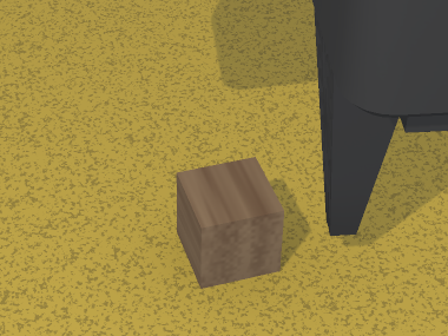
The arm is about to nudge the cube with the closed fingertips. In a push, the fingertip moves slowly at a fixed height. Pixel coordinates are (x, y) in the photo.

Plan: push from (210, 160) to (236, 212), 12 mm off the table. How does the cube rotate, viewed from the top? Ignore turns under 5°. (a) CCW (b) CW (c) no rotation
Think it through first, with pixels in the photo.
In the photo, it goes mostly down.
The center of mass is at (228, 222).
The push's line passes right of the center of mass.
Pushing down, right of the center of mass, turns it clockwise.
Answer: b
